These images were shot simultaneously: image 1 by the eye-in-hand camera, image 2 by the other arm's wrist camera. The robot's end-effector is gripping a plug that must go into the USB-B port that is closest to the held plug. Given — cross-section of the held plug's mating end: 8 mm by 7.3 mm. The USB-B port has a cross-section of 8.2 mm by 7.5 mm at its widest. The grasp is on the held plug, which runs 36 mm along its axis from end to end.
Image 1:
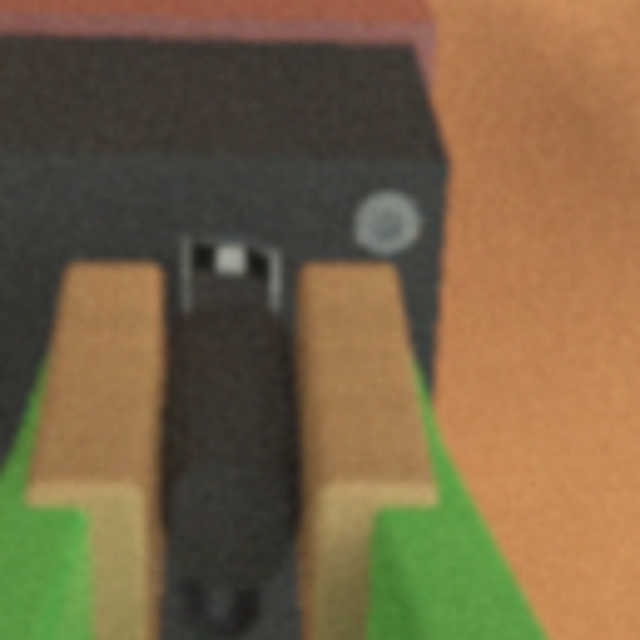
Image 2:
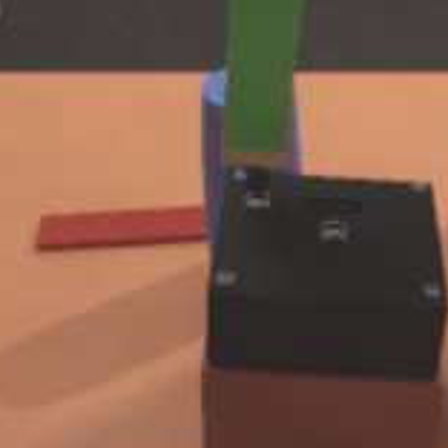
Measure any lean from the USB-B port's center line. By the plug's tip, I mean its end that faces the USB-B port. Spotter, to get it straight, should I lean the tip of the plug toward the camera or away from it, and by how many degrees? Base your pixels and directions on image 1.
Toward the camera, 4°

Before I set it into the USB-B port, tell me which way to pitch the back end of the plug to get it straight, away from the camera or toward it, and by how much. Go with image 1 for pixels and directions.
Away from the camera by 4°

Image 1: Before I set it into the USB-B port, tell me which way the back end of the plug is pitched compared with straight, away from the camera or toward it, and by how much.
Toward the camera by 4°
